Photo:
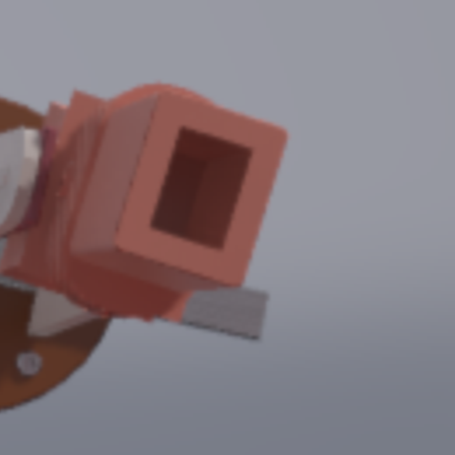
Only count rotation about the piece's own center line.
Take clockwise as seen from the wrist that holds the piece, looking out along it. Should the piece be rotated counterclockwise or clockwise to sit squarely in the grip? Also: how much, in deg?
5 degrees clockwise
